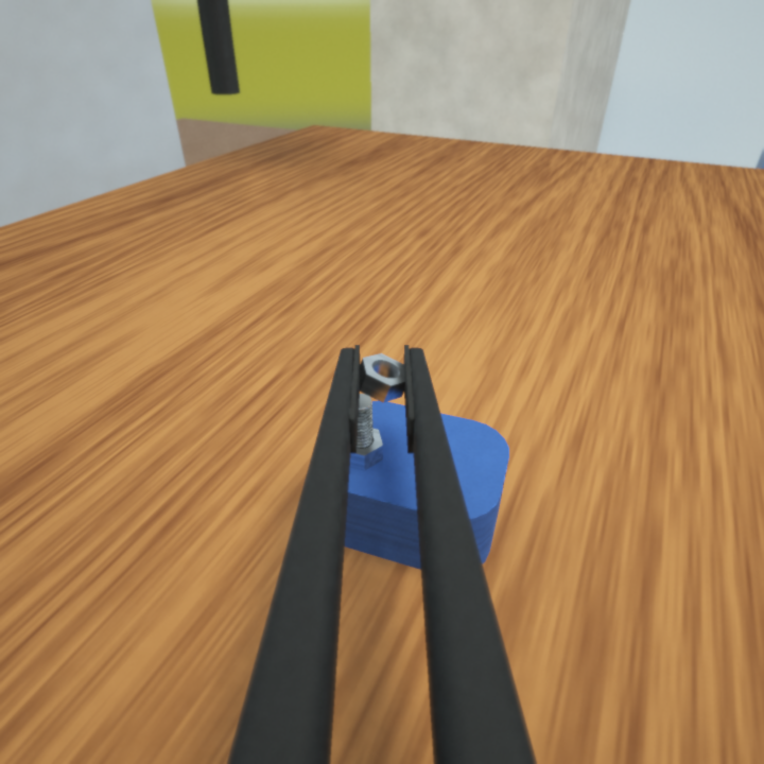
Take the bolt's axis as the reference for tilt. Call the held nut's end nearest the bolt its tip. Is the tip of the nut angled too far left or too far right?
Too far left

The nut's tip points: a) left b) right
a

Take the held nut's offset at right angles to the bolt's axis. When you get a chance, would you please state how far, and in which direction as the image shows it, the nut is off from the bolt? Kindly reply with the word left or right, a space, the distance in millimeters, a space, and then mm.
right 4.3 mm
